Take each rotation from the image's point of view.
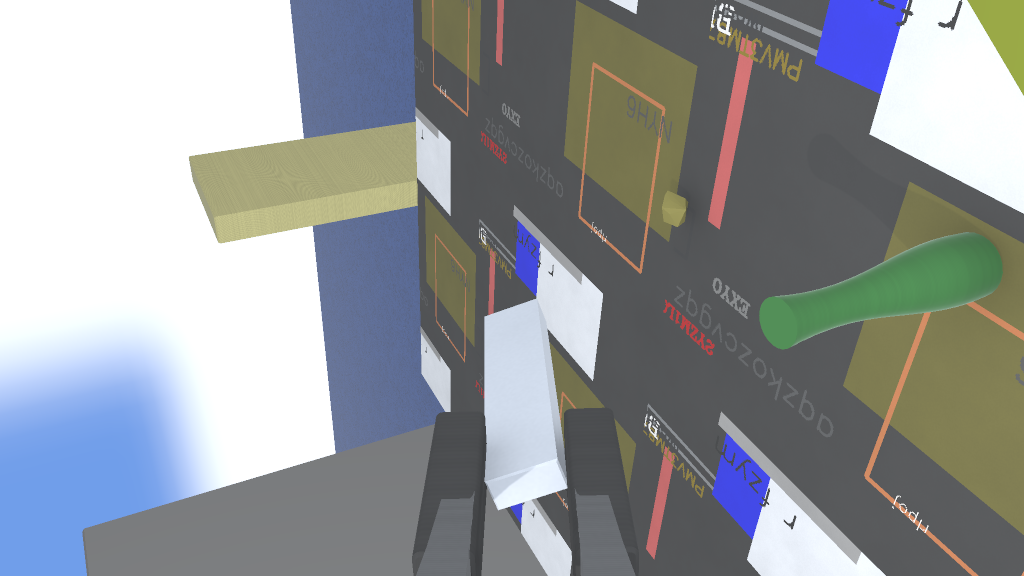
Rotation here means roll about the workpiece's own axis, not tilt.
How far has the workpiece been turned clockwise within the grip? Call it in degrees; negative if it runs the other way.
-18
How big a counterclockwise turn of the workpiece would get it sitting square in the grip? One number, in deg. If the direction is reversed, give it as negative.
-18
